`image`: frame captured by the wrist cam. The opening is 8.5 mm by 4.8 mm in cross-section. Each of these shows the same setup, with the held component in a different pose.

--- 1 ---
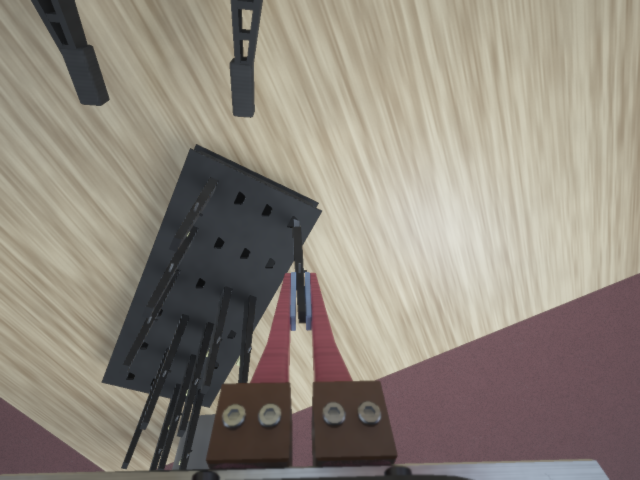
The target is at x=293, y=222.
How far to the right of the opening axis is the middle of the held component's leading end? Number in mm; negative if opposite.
2
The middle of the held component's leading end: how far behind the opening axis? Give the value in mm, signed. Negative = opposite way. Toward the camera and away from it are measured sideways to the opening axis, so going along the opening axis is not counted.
2
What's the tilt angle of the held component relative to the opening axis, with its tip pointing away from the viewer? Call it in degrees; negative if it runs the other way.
2

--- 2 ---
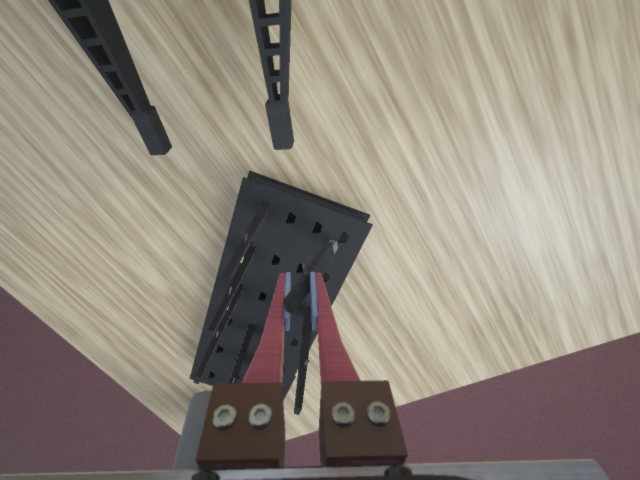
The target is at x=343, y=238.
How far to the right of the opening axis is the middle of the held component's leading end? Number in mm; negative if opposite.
-6
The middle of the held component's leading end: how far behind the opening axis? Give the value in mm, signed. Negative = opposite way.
3
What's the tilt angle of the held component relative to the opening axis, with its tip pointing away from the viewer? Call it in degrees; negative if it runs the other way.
14

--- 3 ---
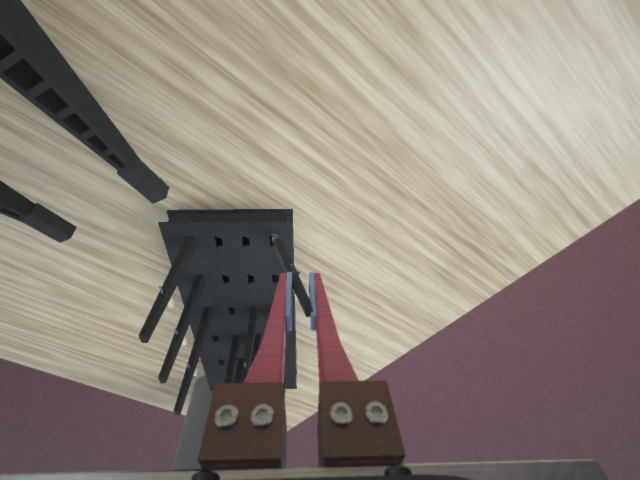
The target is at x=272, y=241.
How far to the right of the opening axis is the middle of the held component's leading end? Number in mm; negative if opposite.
2
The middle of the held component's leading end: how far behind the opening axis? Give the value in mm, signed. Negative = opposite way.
-6
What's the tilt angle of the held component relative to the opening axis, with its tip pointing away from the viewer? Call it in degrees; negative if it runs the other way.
20

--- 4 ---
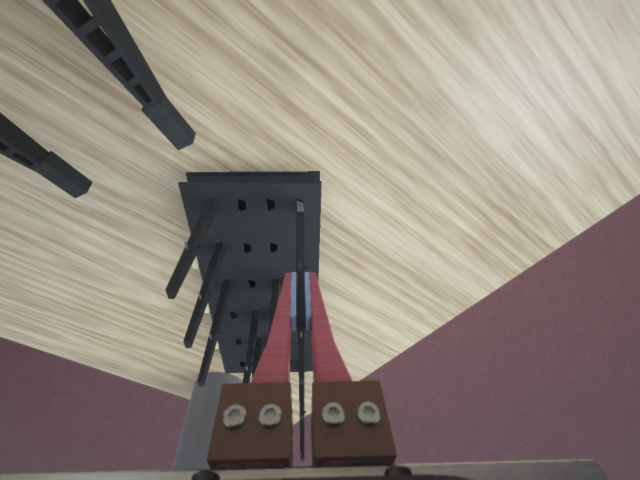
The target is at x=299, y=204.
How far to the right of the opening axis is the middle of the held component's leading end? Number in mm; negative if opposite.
0
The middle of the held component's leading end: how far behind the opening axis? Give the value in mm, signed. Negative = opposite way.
0
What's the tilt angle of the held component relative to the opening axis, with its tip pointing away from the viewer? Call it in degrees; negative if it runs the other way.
0

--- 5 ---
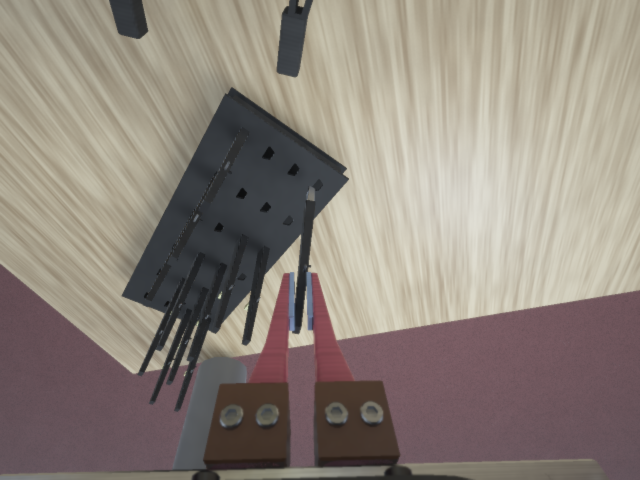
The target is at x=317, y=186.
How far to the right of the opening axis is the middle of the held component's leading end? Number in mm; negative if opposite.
-4
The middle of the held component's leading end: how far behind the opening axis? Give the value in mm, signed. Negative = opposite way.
-2
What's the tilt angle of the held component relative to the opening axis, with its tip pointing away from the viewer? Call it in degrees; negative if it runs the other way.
-6

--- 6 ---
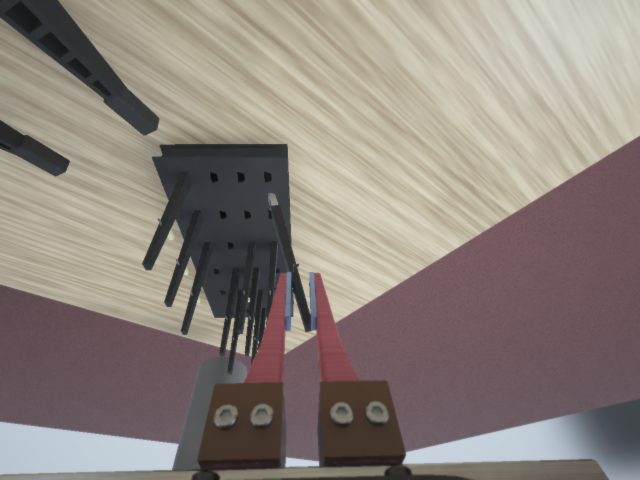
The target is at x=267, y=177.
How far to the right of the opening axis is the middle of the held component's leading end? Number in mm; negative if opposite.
4
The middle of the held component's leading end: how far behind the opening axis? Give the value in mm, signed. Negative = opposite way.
-4
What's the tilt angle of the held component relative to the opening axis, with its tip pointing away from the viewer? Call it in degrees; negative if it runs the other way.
7

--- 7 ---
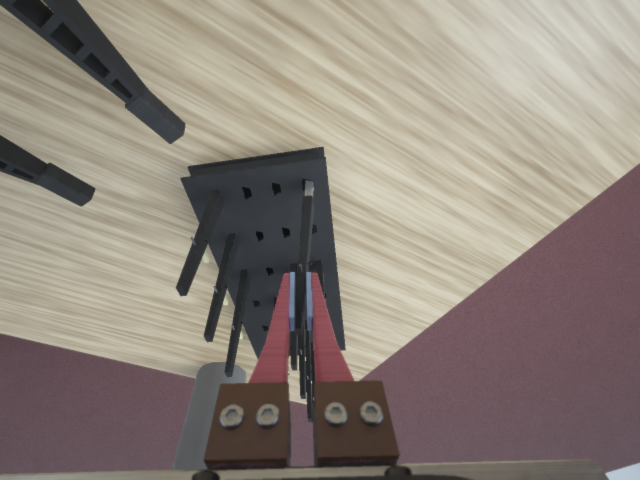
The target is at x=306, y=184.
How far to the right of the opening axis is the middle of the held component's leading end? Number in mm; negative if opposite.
2
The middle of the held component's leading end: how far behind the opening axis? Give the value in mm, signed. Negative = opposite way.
0
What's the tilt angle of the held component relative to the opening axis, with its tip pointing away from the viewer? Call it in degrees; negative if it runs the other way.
-8

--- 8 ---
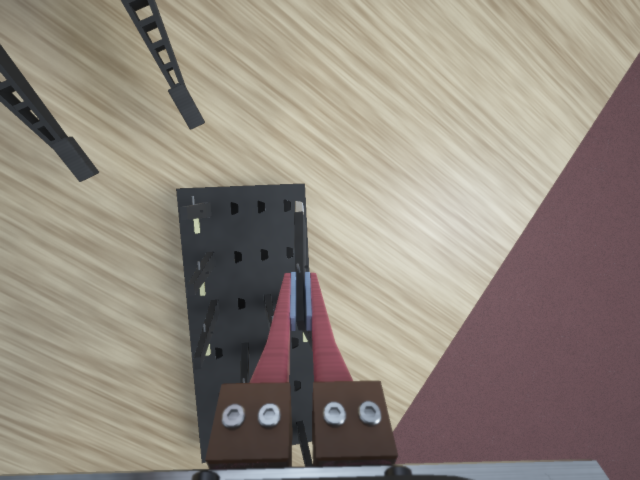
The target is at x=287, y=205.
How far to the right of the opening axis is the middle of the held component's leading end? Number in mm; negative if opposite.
4
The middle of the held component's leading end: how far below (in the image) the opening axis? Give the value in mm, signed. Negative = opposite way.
0
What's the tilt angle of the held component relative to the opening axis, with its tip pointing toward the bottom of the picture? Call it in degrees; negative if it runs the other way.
-28
